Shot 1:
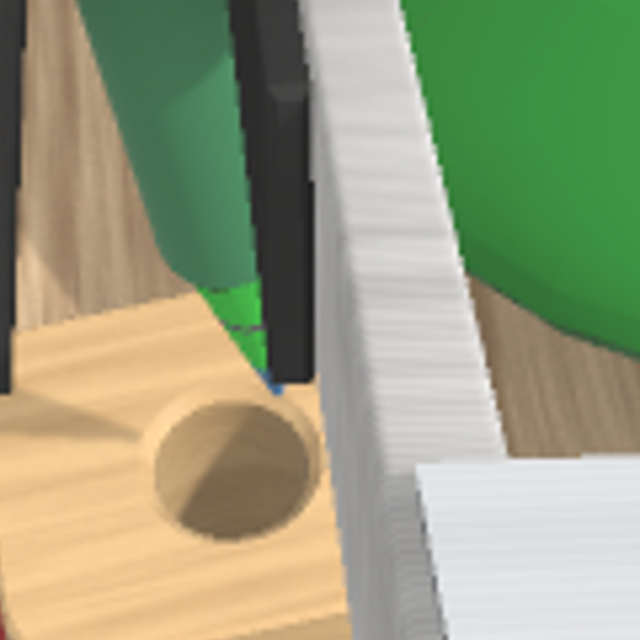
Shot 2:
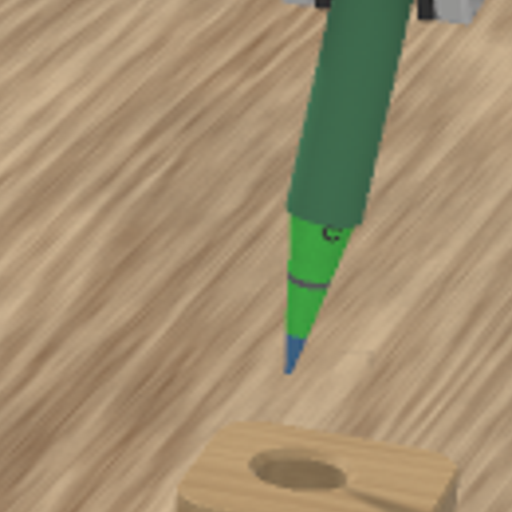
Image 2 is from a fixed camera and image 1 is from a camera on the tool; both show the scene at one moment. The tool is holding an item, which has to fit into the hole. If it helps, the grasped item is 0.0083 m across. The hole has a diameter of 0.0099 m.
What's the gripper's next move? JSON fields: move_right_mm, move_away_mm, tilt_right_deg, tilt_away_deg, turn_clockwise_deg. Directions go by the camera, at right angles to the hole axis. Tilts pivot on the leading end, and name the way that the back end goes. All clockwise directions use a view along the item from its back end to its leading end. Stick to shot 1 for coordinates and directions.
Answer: {"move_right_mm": -3.4, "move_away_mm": 2.1, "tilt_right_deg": 5, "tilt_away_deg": 4, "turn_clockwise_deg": 0}
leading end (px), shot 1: (277, 390)
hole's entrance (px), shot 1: (230, 460)
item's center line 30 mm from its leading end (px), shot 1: (191, 100)
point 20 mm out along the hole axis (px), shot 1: (204, 264)
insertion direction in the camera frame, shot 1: [0.10, 0.76, 0.64]
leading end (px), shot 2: (288, 372)
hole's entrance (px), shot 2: (302, 469)
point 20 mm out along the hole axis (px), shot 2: (320, 296)
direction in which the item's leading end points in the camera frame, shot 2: [-0.15, 0.89, 0.42]
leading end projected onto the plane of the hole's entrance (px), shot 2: (280, 455)
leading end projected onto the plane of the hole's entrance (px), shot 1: (287, 482)
